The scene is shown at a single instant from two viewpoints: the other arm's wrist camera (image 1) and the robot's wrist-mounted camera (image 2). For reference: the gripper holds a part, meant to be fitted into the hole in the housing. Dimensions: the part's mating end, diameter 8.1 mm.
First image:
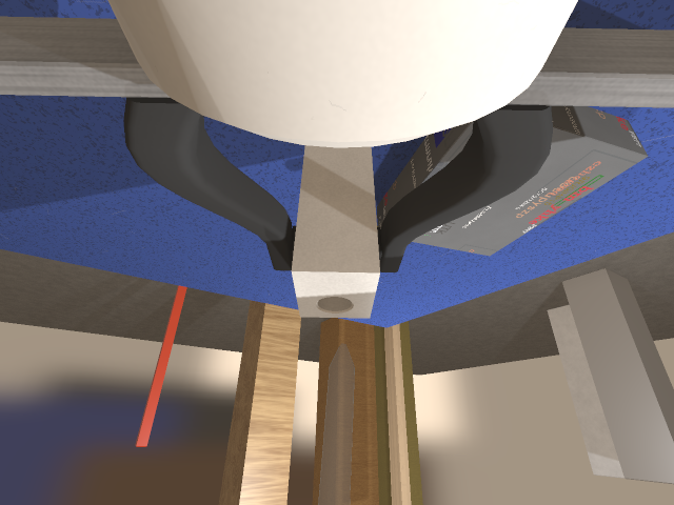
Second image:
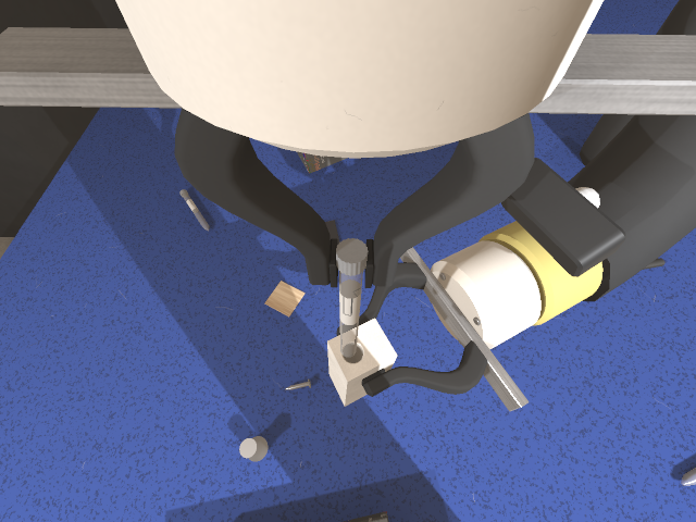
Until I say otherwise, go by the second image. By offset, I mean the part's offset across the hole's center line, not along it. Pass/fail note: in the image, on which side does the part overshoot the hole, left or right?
Left
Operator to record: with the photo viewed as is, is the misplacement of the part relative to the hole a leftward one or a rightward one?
Leftward
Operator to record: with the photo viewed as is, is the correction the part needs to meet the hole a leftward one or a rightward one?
Rightward
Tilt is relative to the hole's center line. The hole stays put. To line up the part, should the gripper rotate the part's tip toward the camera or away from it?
Rotate the tip 3° away from the camera.
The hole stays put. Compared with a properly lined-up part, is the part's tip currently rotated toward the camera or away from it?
The tip is rotated 3° toward the camera.
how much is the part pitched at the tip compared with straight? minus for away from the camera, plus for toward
+3°
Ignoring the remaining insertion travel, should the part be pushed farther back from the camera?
Yes.
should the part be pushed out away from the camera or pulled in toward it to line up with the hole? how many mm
pushed out away from the camera, 5.4 mm
